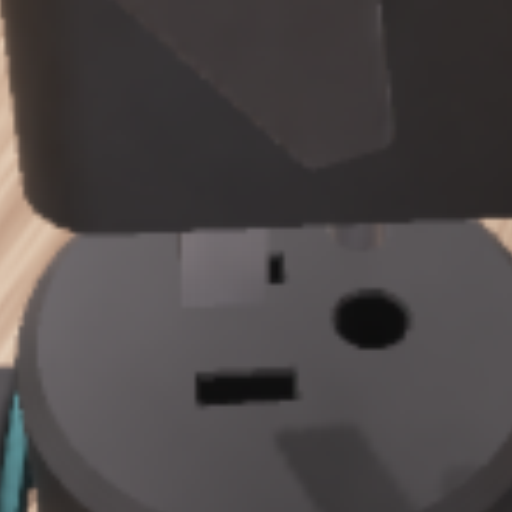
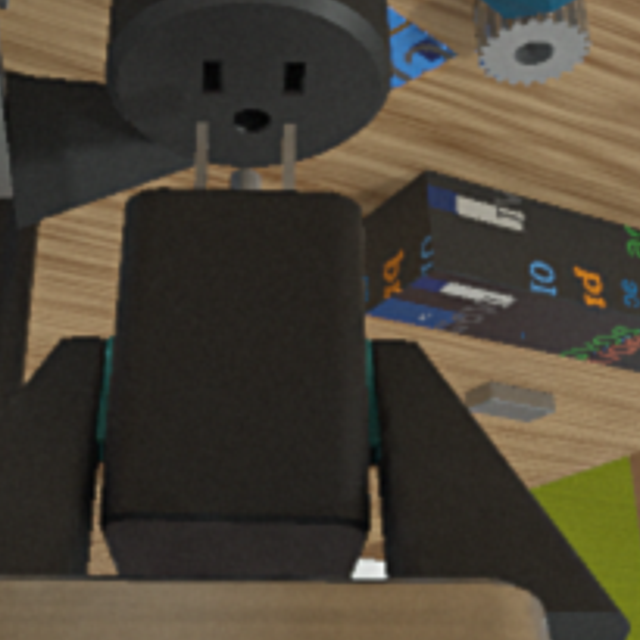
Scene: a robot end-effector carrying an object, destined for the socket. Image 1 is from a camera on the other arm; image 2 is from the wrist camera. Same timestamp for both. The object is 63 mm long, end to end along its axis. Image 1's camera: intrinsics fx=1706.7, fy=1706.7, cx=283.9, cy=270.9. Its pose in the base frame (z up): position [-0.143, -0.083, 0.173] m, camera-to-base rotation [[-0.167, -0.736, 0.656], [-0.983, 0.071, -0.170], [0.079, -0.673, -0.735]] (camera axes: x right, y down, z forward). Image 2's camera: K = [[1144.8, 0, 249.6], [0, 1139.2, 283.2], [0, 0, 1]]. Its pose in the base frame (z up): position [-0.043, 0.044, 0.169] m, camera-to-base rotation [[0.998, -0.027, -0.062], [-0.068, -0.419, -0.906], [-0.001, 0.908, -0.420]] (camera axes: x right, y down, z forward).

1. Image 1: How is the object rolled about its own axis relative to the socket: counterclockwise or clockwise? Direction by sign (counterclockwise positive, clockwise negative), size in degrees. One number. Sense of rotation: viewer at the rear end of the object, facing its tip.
0
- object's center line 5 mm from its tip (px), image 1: (285, 191)
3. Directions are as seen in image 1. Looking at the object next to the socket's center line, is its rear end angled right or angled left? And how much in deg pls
right, 1°
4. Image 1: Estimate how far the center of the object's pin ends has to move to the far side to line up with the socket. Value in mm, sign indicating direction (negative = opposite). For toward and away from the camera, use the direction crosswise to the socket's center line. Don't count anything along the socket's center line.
1
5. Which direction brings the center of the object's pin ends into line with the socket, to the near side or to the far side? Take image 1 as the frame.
far side
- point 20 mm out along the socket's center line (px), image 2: (251, 204)
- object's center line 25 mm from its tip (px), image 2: (241, 298)
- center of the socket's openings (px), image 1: (302, 322)
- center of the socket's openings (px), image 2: (252, 98)
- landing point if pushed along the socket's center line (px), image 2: (245, 91)
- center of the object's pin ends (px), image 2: (245, 153)
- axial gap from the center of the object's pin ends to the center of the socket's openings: 12 mm
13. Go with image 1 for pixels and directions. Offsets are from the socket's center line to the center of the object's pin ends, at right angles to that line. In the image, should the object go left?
No
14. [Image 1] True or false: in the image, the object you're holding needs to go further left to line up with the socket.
False
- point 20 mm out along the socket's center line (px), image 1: (307, 150)
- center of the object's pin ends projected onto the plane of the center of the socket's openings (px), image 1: (282, 333)
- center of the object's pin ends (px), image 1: (283, 236)
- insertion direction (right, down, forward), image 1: [-0.01, 0.67, 0.74]
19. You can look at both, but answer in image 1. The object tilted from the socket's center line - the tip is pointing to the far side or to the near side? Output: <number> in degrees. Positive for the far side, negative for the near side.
1
